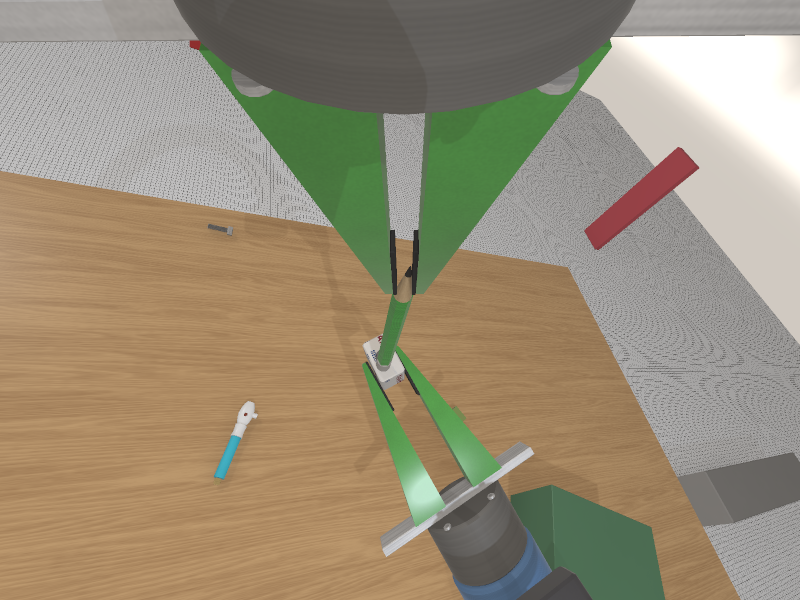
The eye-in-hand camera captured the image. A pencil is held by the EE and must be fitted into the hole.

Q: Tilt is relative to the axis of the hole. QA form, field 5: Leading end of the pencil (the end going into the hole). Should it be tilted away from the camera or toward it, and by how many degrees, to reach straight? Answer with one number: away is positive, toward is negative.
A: 2°

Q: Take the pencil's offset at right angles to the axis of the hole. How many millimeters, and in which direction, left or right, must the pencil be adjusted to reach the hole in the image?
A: 1.2 mm, right

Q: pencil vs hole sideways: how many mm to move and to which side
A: 1.2 mm, right

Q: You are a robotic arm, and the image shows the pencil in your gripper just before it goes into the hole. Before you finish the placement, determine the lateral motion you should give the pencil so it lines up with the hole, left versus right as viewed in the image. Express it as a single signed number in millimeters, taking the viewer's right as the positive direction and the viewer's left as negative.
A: +1.2 mm

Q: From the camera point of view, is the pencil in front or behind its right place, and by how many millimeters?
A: In front, 5.9 mm

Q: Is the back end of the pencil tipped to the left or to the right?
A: right

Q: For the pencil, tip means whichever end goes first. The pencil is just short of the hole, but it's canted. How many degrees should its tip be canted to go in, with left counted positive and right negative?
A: -9°
